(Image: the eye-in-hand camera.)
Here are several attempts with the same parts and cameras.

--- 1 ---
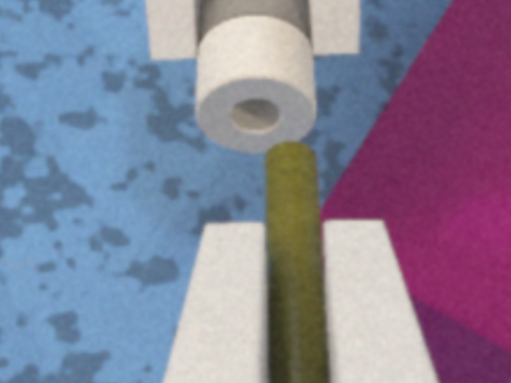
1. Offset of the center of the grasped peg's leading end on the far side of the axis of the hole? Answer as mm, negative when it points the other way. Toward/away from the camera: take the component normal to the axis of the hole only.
-7.0
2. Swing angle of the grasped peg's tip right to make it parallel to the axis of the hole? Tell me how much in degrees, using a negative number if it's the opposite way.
0
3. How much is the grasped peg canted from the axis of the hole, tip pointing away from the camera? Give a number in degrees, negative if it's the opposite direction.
3

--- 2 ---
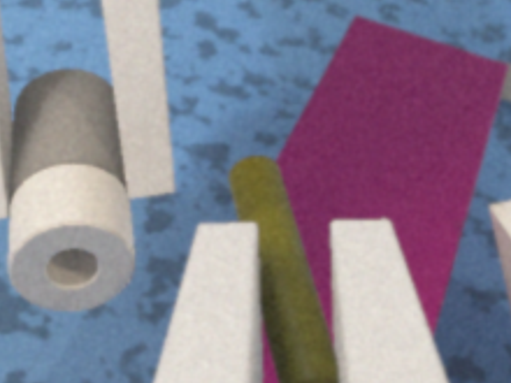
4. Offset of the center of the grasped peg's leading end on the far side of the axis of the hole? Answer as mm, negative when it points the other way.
-14.5
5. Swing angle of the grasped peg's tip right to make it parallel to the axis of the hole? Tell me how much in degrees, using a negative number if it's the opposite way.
1
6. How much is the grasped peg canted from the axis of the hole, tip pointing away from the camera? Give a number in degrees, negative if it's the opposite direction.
0

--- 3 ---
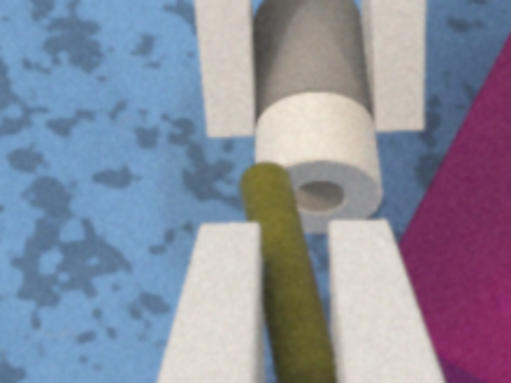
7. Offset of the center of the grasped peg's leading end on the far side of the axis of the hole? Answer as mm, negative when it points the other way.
-6.9
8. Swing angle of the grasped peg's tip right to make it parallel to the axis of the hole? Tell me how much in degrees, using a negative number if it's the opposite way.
7
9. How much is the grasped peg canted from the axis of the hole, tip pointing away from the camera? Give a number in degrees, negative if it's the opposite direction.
14

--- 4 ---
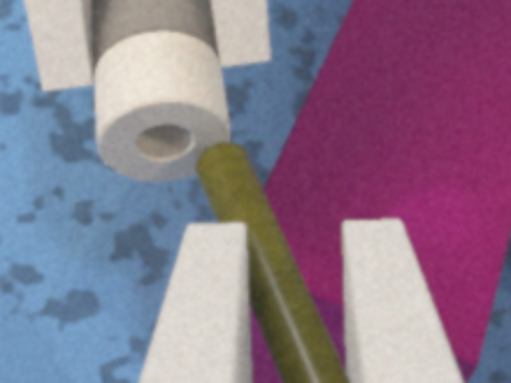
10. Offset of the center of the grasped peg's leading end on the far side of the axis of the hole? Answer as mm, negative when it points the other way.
1.6
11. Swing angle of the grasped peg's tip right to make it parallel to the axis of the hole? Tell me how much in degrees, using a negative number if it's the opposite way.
13

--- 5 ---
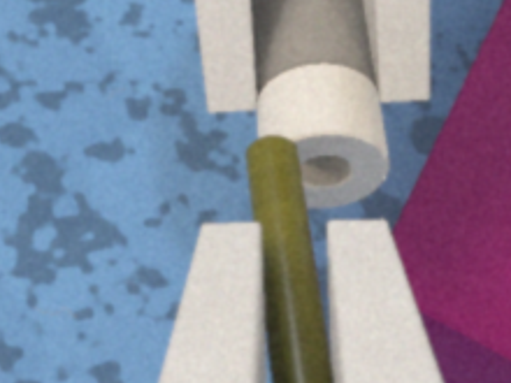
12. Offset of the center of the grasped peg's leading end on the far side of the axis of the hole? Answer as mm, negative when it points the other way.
-7.6
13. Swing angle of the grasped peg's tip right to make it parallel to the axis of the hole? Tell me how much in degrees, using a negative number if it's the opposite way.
3

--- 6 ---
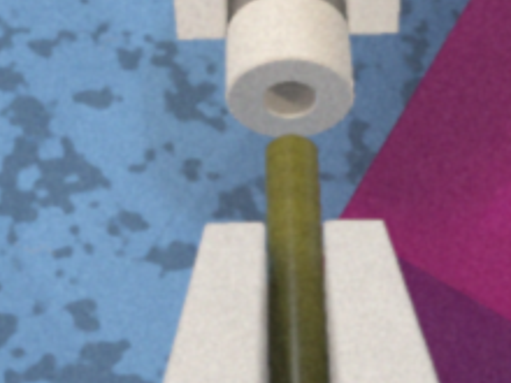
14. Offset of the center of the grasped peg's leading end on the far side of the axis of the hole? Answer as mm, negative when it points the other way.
0.0
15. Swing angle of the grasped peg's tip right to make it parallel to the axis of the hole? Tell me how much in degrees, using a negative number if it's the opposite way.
0
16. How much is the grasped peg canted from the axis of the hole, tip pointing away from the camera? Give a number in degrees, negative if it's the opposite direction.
0

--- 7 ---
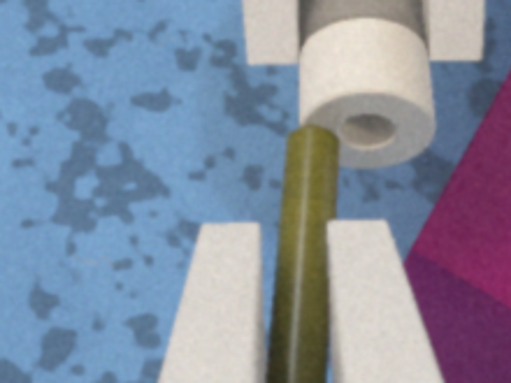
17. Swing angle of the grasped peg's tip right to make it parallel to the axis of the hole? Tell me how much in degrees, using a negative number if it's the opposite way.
-4
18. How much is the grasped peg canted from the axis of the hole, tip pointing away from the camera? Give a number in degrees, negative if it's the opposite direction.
-5

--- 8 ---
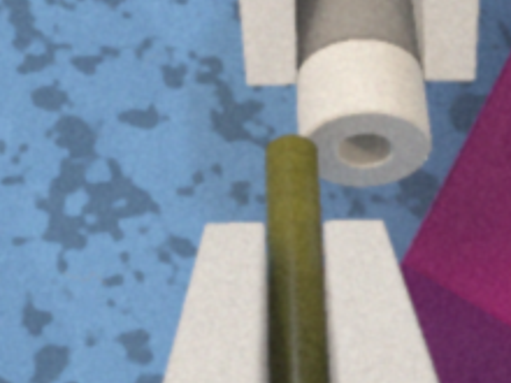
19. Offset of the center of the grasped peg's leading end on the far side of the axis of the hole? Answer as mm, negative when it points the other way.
-2.4
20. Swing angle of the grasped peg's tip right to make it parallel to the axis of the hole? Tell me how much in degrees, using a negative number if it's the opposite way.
0
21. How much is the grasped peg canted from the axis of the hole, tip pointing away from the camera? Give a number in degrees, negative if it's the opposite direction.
2
